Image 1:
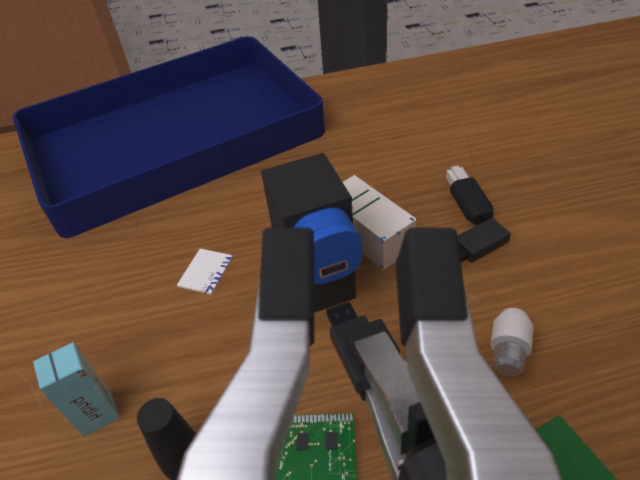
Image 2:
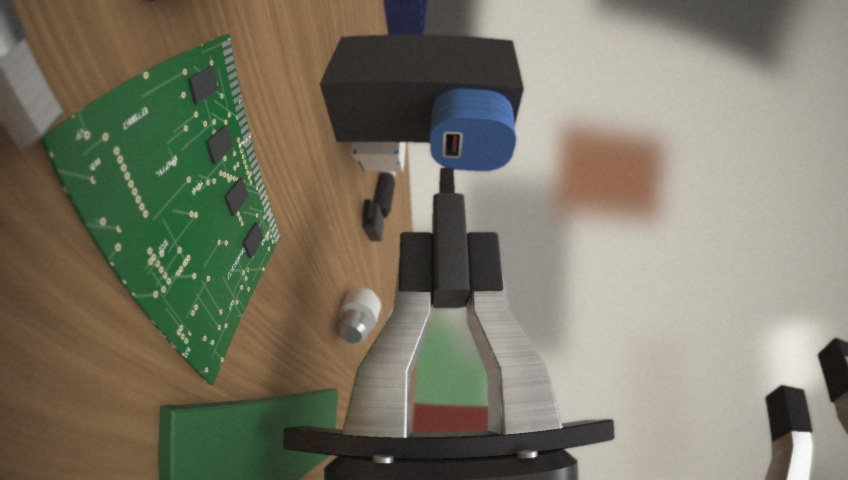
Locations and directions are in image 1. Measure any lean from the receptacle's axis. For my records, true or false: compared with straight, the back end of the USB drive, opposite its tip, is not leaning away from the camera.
True
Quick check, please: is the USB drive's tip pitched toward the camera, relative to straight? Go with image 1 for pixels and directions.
No
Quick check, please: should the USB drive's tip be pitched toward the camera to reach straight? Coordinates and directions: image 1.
Yes
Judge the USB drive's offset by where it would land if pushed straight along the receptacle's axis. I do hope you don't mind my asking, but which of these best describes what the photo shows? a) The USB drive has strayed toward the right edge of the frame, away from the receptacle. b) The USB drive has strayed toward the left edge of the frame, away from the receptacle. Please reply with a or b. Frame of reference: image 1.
b
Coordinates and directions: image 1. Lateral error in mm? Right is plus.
-7 mm
